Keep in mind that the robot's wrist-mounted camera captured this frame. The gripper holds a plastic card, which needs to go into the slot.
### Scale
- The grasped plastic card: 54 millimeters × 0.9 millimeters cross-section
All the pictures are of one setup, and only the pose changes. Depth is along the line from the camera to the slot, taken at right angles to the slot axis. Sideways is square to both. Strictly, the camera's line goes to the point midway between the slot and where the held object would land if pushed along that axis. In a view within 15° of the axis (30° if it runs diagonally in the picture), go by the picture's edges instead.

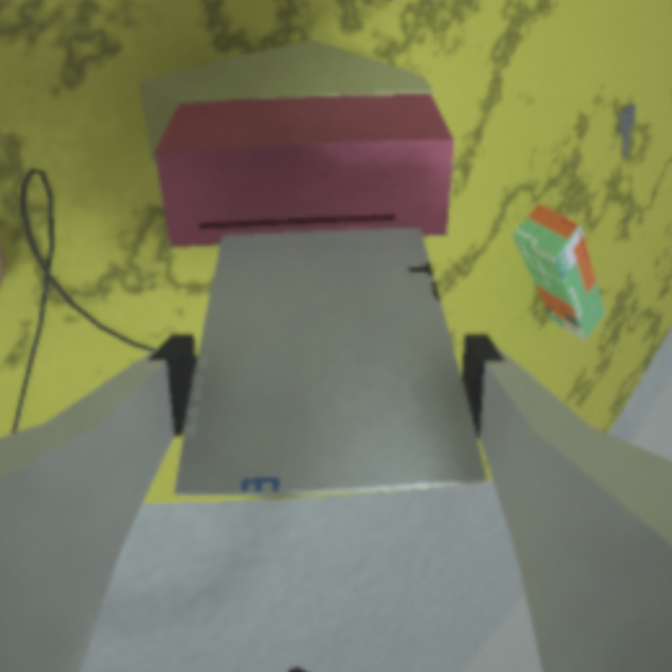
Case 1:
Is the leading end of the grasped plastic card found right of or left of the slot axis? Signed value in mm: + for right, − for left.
6.8
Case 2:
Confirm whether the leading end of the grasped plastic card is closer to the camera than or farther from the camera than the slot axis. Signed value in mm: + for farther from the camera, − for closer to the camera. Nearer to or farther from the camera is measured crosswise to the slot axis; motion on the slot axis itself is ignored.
-0.6
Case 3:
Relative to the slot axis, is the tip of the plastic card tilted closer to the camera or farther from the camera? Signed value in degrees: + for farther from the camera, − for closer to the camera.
1
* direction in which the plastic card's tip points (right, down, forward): [-0.06, -0.59, 0.81]

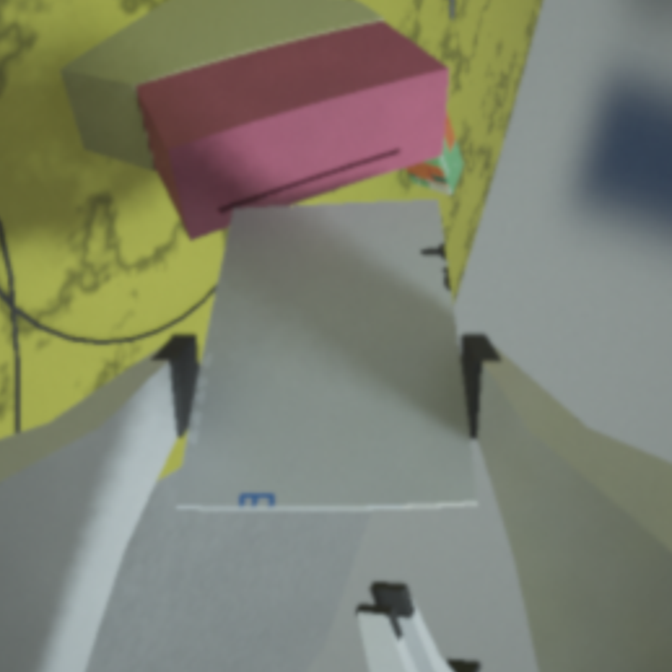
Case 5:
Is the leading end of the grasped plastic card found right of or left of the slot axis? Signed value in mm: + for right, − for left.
0.4
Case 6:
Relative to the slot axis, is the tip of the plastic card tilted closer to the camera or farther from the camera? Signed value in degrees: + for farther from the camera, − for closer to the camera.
16
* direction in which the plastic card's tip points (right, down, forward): [0.00, -0.72, 0.70]

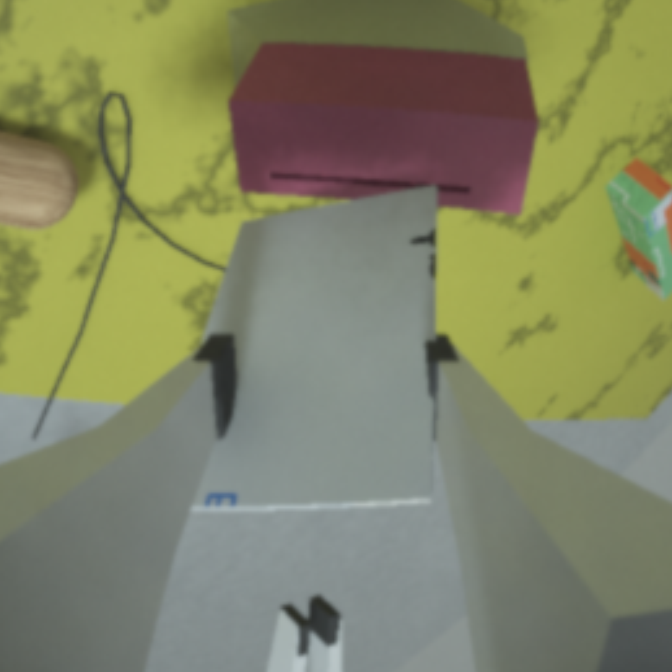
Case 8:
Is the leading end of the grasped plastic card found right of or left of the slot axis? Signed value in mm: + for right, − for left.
-7.3
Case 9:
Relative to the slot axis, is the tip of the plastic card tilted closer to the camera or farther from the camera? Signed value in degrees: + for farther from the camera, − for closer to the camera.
0
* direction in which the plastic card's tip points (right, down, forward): [0.09, -0.72, 0.69]

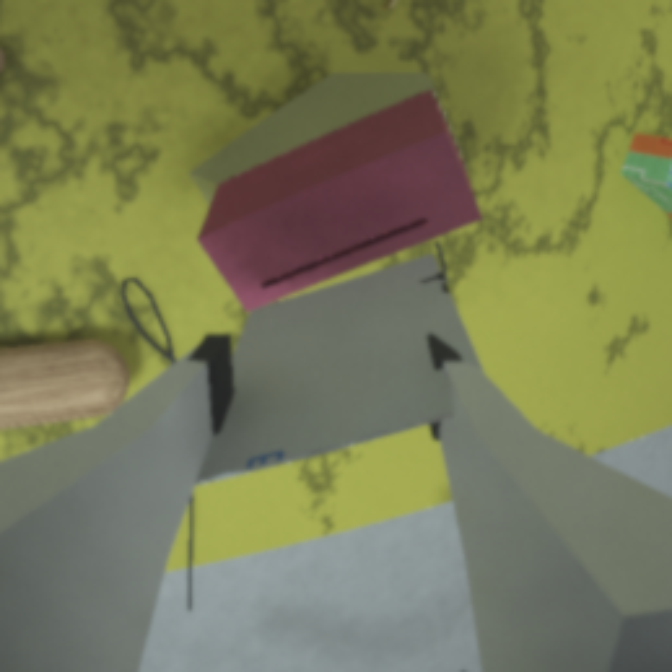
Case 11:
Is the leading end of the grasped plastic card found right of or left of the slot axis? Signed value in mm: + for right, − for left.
0.2
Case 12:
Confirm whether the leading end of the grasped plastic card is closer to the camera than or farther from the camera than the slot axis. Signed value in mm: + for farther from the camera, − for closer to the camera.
-0.1
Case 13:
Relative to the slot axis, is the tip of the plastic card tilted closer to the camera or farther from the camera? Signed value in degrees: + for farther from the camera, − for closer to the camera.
17
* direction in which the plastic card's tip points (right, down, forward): [-0.01, -0.33, 0.94]

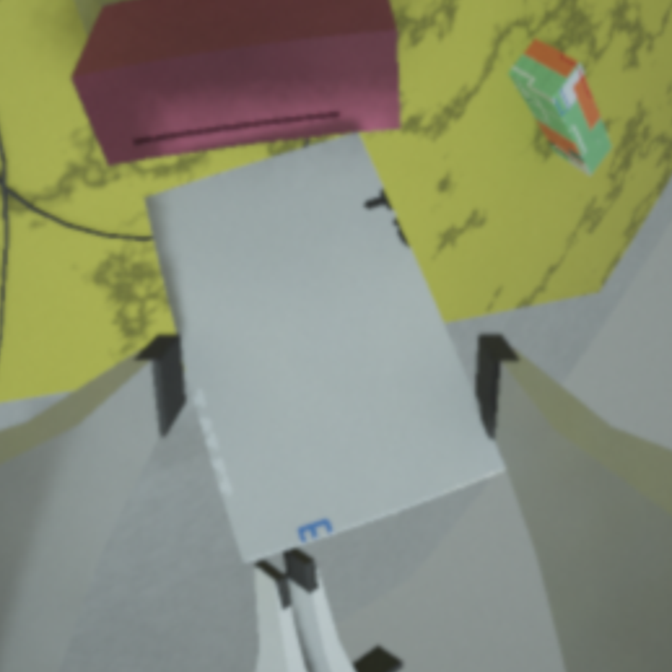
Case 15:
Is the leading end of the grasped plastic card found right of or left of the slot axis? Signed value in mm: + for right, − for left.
5.2
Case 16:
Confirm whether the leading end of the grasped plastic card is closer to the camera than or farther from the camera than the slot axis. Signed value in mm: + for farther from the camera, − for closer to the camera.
-1.6
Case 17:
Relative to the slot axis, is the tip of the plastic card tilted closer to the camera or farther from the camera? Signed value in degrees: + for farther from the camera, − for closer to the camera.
-10
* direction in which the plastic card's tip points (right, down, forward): [-0.34, -0.86, 0.38]

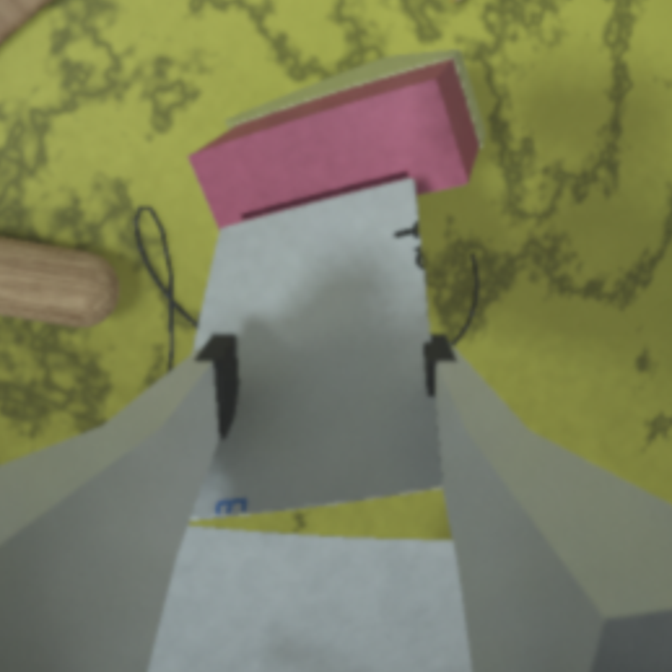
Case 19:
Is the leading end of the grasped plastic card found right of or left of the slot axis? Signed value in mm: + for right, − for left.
4.4
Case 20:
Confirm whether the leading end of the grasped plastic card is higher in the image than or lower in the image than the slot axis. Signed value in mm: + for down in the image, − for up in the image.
-5.3
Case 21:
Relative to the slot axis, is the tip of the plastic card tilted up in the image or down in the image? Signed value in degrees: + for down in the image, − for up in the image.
-16
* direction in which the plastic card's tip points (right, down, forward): [0.00, -0.72, 0.70]

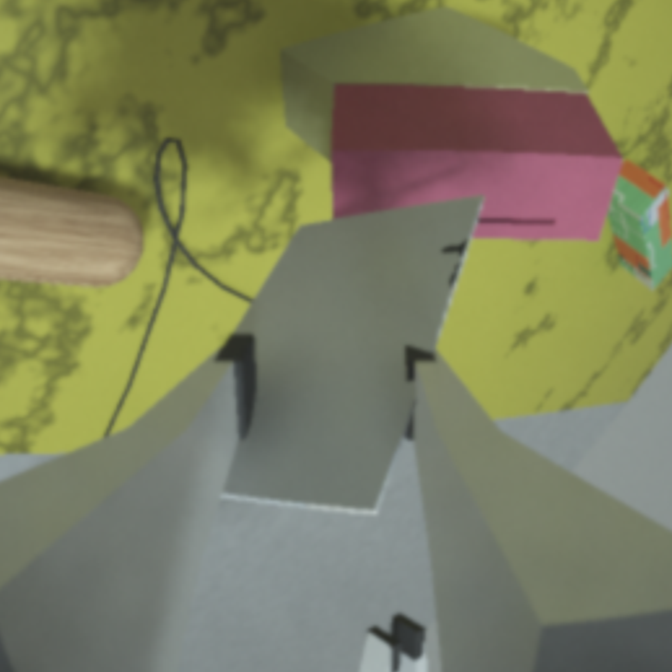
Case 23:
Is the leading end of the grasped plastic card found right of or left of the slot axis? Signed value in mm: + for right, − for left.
-20.2
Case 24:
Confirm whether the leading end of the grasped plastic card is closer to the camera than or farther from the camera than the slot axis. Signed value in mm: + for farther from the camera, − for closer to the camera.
-15.2
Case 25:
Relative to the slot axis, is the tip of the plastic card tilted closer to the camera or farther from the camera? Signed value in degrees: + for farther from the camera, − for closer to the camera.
3
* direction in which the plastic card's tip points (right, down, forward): [0.32, -0.68, 0.66]

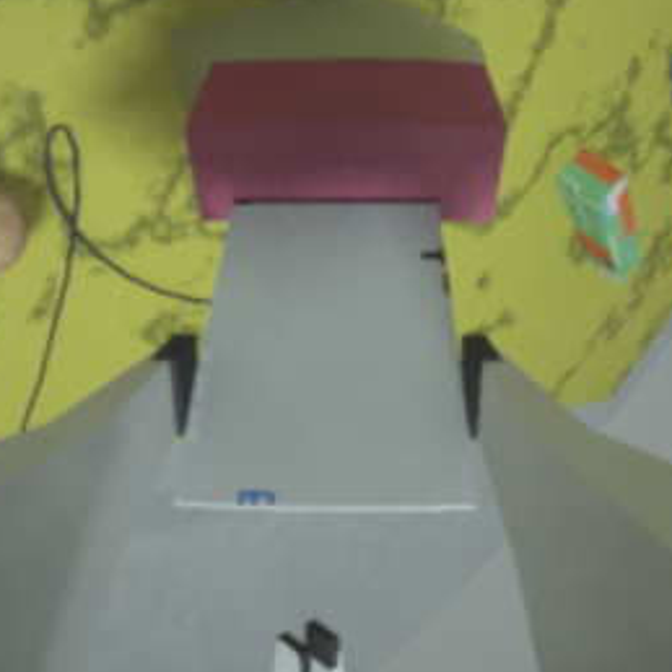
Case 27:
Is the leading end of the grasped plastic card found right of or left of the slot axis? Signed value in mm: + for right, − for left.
0.0
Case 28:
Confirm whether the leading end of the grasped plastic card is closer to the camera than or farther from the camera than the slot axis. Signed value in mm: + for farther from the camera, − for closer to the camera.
0.0
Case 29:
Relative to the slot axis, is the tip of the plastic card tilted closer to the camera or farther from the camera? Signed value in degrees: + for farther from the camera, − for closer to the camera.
0
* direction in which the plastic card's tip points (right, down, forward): [0.00, -0.72, 0.70]
